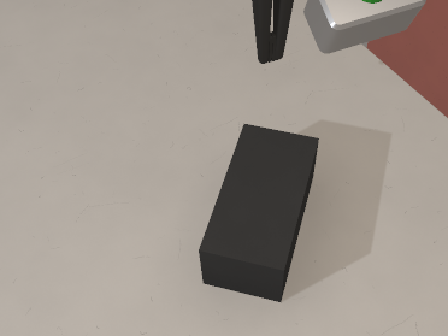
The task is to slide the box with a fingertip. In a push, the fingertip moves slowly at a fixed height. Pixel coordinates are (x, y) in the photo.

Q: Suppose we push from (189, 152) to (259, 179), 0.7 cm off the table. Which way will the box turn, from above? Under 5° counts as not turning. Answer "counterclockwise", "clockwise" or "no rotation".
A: clockwise

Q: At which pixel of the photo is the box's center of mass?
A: (261, 209)

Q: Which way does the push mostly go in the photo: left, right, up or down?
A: right
